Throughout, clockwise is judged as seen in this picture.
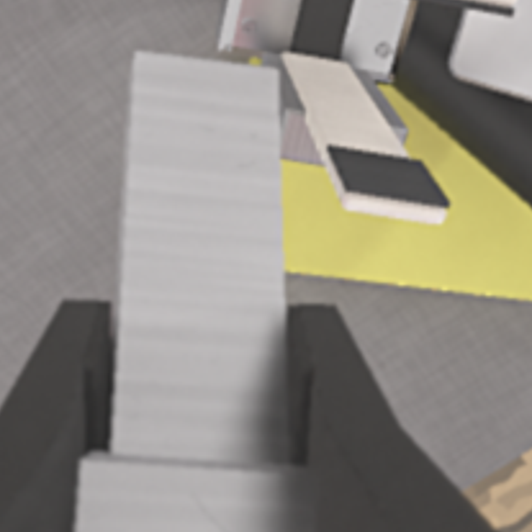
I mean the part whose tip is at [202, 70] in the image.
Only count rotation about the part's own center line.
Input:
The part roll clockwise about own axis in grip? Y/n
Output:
yes
